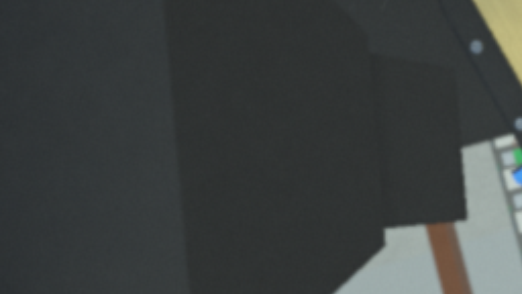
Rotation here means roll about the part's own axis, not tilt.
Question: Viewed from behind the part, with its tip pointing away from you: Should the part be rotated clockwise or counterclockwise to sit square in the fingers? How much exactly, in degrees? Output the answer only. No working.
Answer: clockwise, 5°
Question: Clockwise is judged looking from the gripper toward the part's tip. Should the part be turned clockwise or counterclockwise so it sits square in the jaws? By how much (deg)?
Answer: clockwise, 5°
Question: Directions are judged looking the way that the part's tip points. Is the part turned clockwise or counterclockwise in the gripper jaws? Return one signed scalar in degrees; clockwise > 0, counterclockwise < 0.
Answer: -5
